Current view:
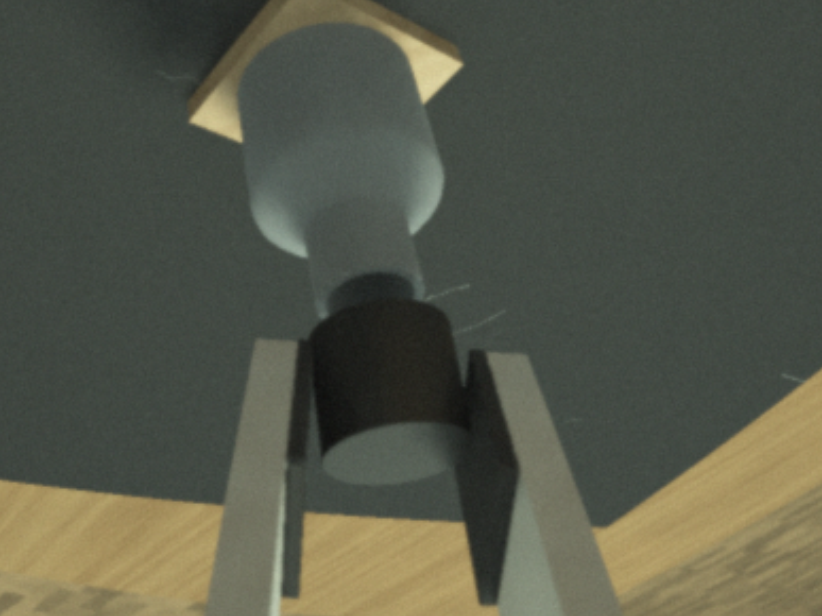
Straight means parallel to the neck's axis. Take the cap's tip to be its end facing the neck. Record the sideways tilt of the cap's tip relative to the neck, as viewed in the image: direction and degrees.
Right, 3°

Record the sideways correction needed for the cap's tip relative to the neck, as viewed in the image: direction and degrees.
Left, 3°

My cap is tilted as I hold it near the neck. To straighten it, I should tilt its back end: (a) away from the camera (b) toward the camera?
b

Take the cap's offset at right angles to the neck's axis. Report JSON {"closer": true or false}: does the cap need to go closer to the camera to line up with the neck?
{"closer": false}

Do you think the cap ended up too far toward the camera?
Yes
